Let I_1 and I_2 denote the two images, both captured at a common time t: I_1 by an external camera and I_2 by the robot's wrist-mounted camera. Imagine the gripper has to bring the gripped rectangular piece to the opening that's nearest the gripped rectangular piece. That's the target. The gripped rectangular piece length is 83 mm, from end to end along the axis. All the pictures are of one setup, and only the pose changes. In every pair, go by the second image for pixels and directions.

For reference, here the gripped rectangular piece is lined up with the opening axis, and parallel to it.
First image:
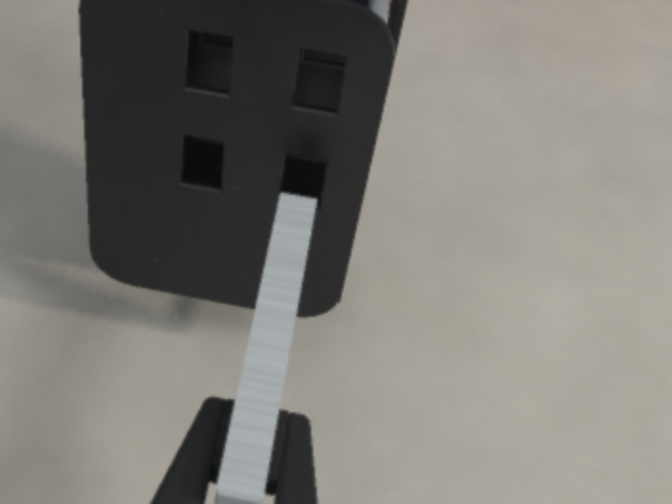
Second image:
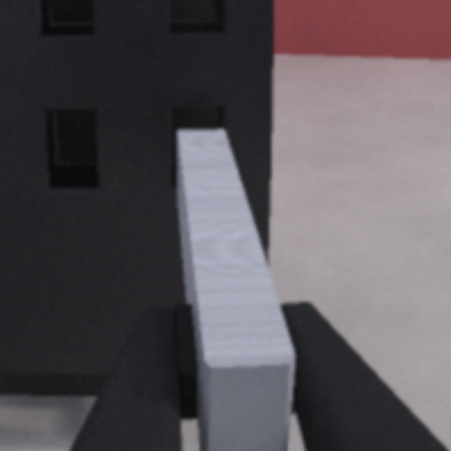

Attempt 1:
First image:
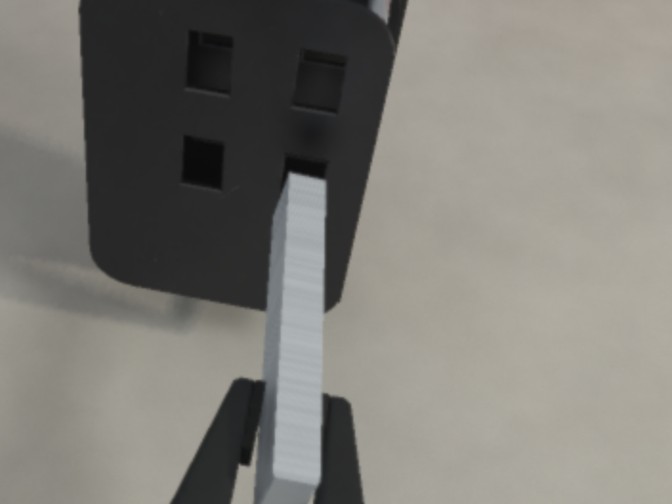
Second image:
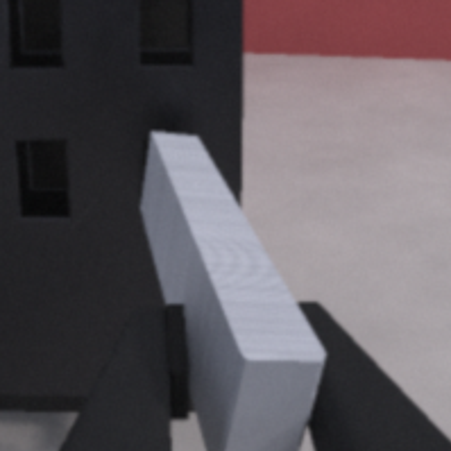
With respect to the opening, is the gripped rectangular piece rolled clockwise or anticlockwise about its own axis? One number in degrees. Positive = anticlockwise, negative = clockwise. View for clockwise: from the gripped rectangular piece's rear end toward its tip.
-9
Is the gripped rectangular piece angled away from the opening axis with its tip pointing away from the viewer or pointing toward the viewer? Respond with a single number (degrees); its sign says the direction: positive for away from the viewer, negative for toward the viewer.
1
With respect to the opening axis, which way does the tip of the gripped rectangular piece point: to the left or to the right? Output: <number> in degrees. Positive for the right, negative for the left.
-6

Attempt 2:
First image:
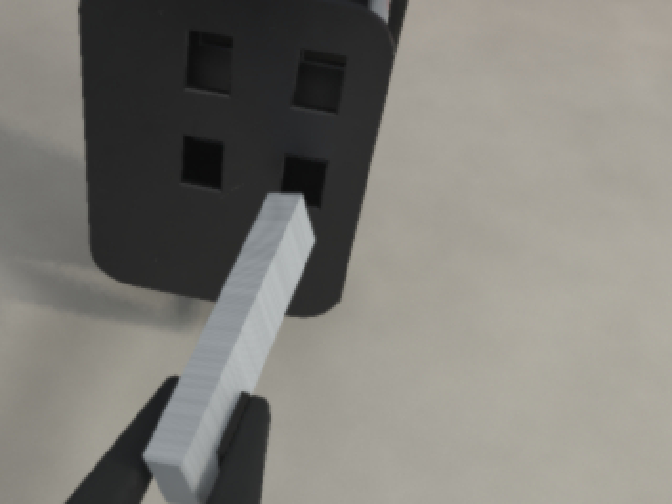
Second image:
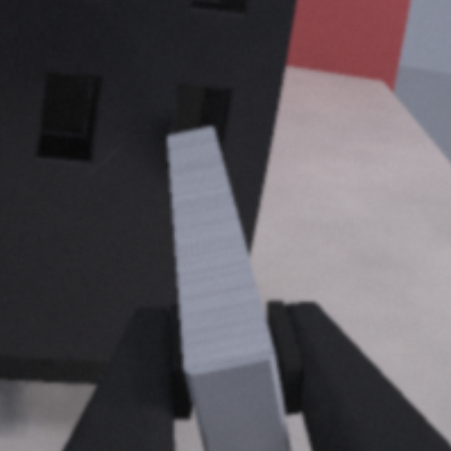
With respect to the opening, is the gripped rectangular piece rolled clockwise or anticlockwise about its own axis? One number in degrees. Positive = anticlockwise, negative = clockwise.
20
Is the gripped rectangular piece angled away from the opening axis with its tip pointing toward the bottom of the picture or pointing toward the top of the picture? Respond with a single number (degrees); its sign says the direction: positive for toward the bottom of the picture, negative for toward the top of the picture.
2
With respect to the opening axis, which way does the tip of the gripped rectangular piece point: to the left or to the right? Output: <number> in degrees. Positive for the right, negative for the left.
9
